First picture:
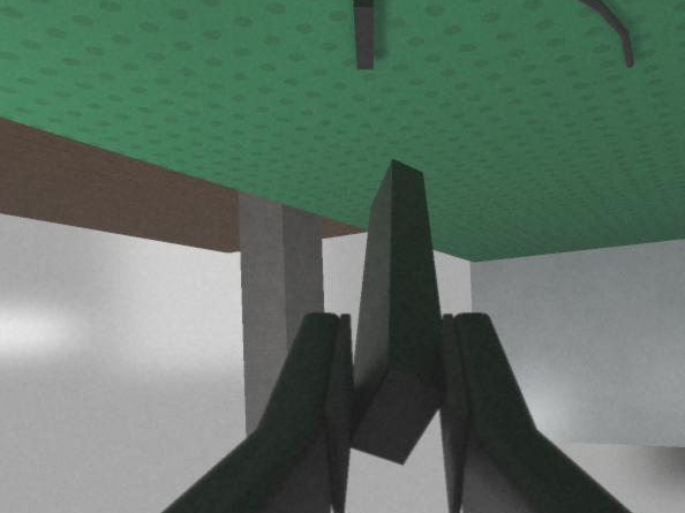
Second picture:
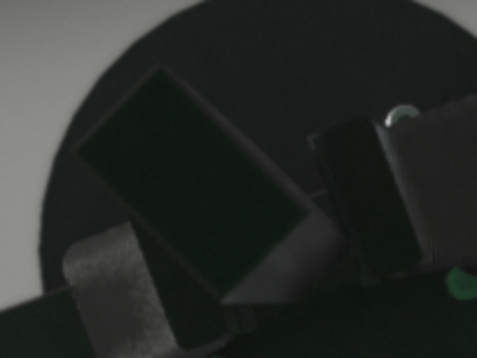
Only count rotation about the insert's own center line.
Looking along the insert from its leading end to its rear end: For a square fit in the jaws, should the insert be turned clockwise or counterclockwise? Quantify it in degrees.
24° clockwise
